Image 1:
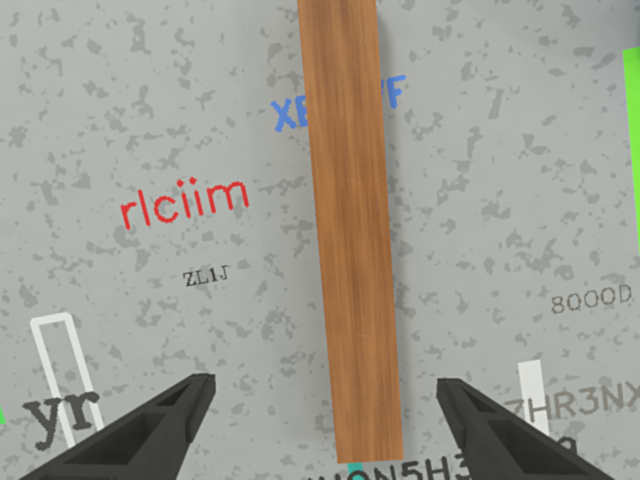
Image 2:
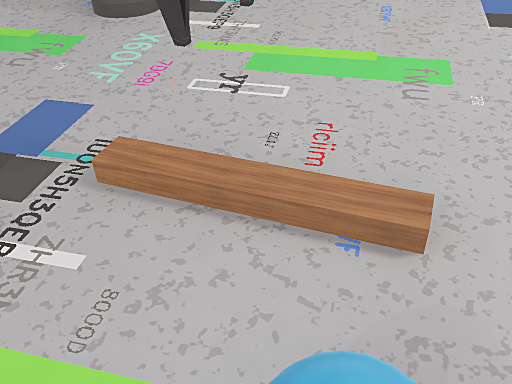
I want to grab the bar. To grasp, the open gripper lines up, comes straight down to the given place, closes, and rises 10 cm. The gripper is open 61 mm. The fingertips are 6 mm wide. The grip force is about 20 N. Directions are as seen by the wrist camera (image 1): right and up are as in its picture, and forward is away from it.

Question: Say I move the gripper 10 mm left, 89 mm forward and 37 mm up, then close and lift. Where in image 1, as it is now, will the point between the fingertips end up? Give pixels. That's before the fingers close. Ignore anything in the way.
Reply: (301, 247)

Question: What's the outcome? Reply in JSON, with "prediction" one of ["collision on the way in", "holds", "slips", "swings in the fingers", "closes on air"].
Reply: {"prediction": "collision on the way in"}

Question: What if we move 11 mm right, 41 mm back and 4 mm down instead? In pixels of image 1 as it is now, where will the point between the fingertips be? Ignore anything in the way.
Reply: (386, 468)
